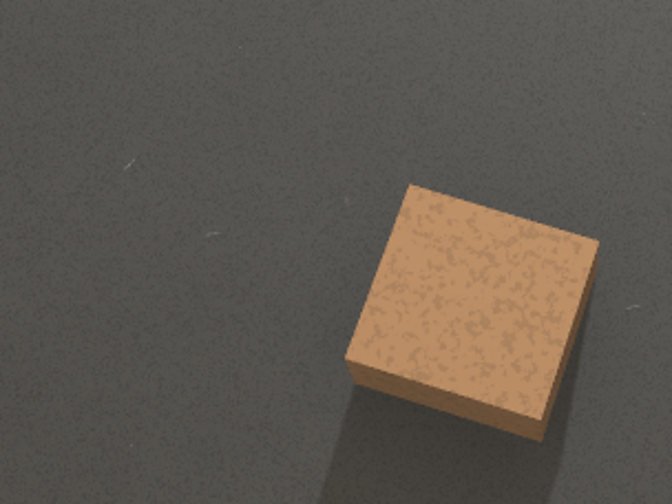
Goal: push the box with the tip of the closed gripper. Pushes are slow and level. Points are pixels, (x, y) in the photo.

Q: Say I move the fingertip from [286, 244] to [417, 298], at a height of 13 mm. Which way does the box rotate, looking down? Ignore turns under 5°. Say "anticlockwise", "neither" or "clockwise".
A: neither
